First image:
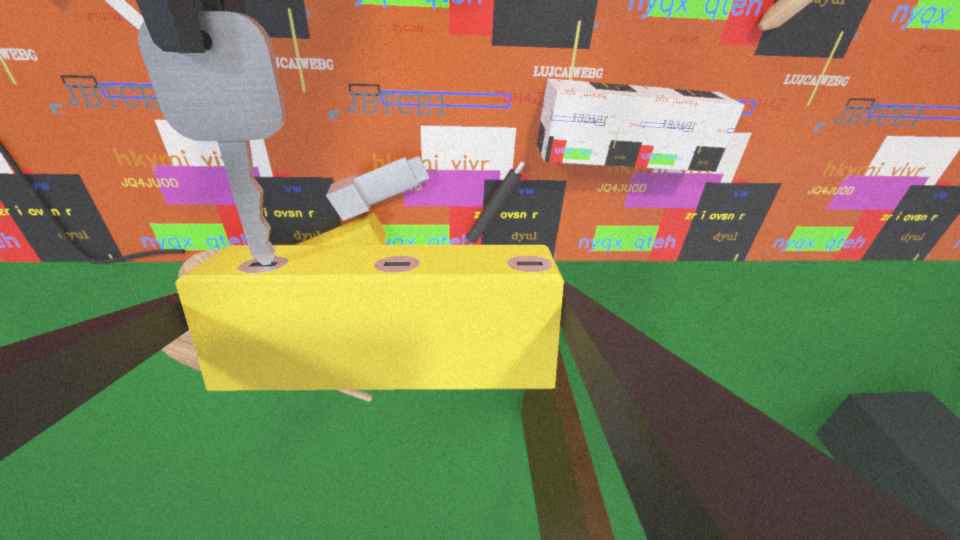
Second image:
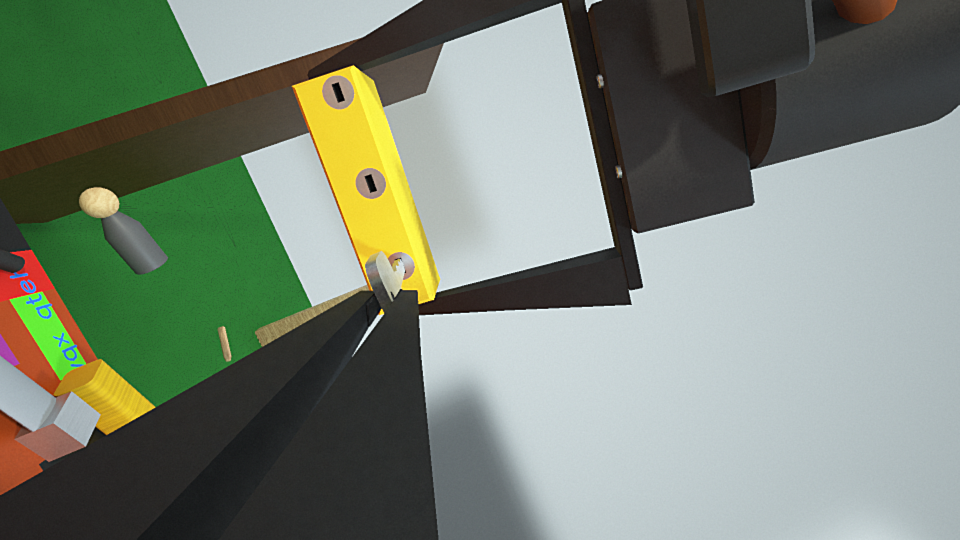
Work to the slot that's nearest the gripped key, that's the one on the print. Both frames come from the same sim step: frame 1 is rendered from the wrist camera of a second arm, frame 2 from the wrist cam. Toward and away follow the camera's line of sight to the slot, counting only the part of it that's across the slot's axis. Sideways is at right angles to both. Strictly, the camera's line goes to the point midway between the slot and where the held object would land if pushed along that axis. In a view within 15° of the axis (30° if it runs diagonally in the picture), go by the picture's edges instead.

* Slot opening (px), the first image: (263, 264)
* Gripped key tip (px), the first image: (268, 262)
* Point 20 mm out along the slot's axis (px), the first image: (249, 192)
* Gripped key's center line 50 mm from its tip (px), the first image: (212, 61)
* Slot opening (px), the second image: (400, 266)
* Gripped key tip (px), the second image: (399, 263)
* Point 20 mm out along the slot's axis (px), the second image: (391, 278)
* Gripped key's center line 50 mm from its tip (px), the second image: (389, 295)
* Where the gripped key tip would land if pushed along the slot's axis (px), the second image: (399, 262)
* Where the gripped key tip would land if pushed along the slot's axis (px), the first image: (268, 264)

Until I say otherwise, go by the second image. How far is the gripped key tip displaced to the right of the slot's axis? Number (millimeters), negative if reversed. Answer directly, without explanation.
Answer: -0.1

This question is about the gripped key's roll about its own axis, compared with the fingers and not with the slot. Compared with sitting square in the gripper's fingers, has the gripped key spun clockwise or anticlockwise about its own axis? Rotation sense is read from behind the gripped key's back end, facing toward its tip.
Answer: Anticlockwise

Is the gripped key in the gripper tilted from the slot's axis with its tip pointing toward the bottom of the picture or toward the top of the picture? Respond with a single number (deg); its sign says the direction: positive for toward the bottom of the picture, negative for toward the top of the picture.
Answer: 1

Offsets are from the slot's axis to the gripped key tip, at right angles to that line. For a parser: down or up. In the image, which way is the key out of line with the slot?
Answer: up

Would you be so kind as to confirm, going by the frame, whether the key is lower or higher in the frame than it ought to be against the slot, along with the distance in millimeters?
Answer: Higher, 1.6 mm

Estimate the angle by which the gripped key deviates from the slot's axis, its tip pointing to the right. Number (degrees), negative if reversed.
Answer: -6

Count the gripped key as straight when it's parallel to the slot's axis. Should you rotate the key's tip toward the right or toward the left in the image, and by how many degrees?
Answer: Toward the right, 6°

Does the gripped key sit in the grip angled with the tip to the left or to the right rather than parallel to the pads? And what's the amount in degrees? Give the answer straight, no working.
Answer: Left, 6°

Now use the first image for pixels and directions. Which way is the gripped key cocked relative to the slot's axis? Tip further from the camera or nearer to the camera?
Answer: Further

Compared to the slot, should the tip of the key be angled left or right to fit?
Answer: Left.

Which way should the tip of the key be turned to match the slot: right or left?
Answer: Left
